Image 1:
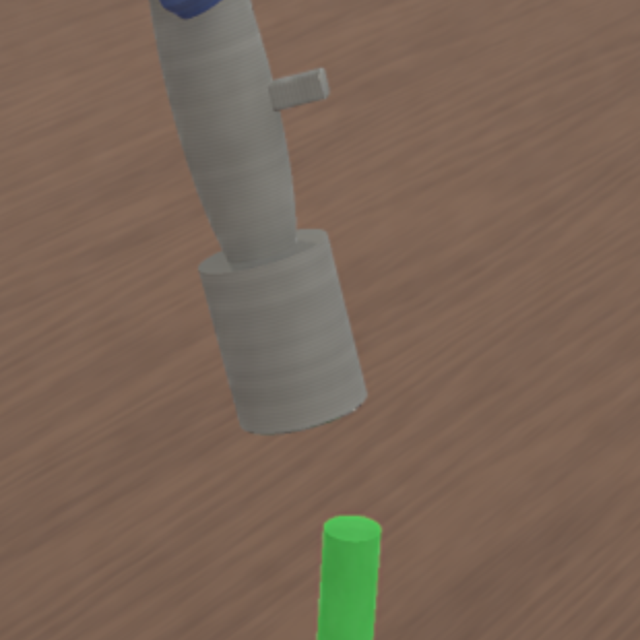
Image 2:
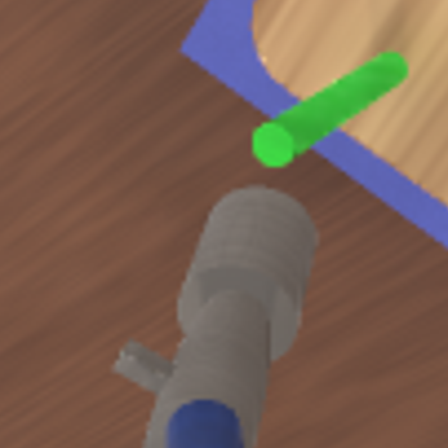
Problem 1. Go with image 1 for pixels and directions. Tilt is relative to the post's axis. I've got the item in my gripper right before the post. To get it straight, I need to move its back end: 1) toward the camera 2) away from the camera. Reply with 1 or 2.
1
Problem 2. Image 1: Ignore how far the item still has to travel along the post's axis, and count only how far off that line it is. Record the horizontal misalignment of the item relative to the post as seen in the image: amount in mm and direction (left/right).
5.0 mm left
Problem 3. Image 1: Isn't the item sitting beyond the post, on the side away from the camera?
Yes
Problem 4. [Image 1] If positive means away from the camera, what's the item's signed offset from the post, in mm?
+6.0 mm
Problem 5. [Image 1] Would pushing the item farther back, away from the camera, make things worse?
Yes
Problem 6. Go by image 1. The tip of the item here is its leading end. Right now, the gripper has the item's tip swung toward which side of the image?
Right
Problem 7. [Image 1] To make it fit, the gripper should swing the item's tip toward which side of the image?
Left
